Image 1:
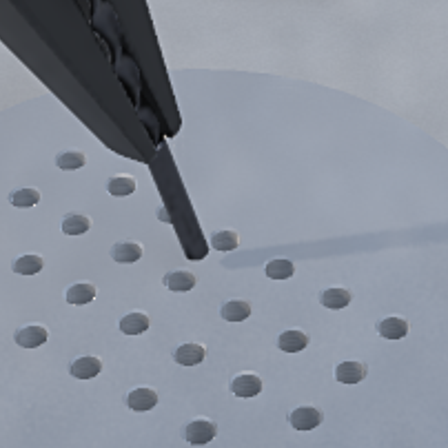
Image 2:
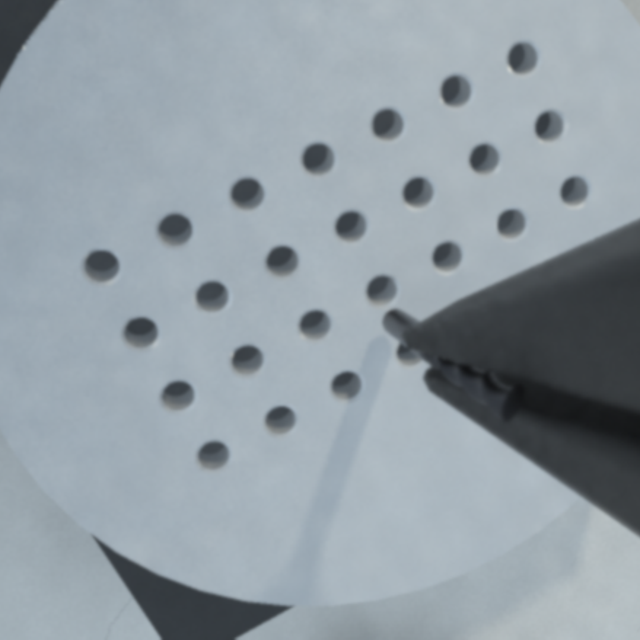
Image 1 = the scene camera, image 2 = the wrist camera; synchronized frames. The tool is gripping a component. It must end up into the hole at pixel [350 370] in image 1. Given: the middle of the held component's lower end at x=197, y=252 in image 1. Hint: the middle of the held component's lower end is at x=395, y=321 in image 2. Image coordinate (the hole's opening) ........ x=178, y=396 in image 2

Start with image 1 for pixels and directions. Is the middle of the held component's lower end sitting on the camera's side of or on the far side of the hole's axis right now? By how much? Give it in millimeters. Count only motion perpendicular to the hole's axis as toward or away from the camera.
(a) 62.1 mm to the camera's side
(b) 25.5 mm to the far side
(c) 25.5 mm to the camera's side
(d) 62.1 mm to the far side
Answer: b
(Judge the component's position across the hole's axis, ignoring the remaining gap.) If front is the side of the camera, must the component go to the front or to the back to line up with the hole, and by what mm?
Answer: To the front, 25.5 mm.
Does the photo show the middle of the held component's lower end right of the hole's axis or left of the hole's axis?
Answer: Left
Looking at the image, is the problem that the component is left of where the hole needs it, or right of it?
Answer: It's left of it.
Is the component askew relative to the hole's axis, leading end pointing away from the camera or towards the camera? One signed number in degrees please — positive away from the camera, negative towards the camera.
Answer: 8
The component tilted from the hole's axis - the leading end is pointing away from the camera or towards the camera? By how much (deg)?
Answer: 8 degrees away
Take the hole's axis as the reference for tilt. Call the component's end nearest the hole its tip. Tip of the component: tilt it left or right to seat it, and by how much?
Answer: Left by 9°
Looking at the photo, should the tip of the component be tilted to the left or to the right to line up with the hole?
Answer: To the left.
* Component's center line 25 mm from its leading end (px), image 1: x=157, y=155
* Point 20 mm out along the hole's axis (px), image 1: x=345, y=280
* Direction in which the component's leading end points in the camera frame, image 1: [0.14, 0.55, 0.82]
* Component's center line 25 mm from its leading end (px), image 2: x=429, y=345
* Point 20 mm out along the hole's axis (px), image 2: x=189, y=452
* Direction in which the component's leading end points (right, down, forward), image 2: [-0.24, -0.10, 0.97]
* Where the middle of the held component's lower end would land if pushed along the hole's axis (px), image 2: x=389, y=314
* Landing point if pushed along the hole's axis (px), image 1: x=199, y=266
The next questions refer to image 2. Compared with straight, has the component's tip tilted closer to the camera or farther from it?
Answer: Farther from the camera.
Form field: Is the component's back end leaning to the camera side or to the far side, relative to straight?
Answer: The back end leans 12° to the camera side.
